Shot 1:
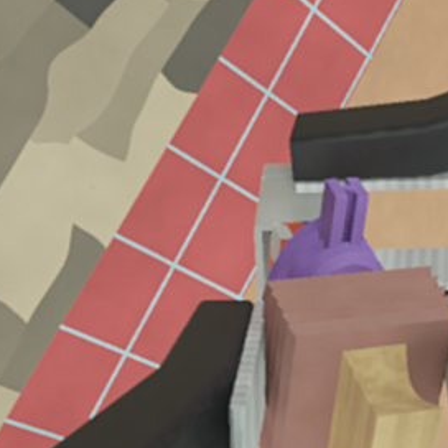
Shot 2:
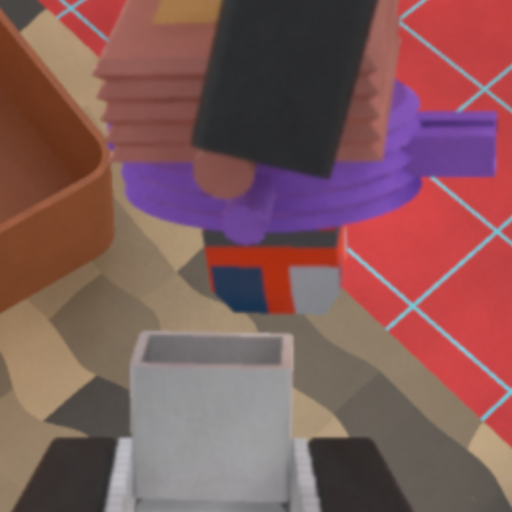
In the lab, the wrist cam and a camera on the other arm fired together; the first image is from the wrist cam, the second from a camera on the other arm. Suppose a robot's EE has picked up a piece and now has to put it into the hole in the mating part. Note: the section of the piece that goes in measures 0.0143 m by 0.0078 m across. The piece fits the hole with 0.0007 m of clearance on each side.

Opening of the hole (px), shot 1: (291, 271)
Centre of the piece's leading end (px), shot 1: (286, 249)
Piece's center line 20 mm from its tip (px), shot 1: (326, 325)
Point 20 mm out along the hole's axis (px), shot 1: (285, 340)
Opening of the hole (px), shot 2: (213, 349)
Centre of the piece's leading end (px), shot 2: (283, 298)
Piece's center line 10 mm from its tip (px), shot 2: (275, 226)
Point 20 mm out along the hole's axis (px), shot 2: (212, 179)
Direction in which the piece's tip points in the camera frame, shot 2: [0.12, 0.77, 0.63]
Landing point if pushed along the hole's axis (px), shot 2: (282, 350)
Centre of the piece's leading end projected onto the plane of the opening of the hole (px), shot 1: (288, 230)

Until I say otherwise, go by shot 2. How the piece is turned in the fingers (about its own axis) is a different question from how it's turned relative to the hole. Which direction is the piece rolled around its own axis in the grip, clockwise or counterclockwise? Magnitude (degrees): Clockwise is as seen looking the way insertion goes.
8 degrees clockwise

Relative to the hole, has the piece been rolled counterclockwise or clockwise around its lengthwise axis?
Clockwise

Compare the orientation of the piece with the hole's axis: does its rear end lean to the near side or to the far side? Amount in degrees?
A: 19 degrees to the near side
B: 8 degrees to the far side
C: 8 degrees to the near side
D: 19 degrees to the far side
A

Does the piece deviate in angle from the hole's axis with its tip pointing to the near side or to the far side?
Far side

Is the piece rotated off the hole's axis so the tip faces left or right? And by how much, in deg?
6 degrees right

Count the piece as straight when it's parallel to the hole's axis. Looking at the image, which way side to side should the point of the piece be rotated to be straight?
Left

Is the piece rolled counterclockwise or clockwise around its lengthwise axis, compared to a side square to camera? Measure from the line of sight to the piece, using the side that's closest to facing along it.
Clockwise

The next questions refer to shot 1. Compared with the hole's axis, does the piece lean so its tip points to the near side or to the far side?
Near side

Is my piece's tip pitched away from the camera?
No.
